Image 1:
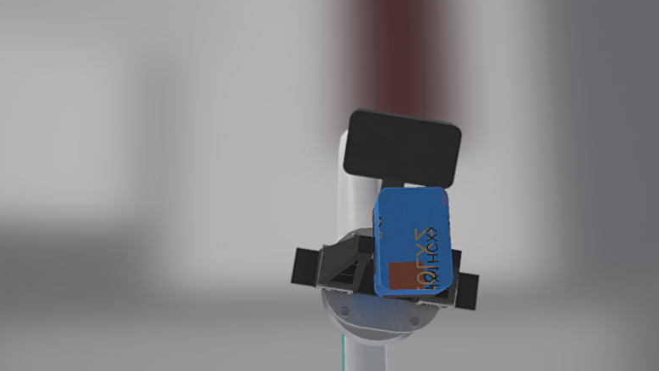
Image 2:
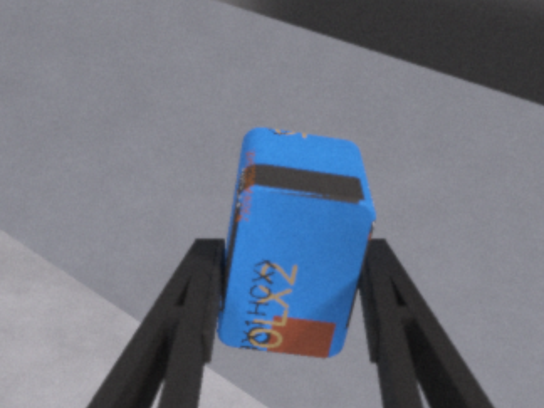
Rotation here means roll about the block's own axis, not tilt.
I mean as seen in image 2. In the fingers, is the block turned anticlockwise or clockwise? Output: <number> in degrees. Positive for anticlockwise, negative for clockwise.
-10
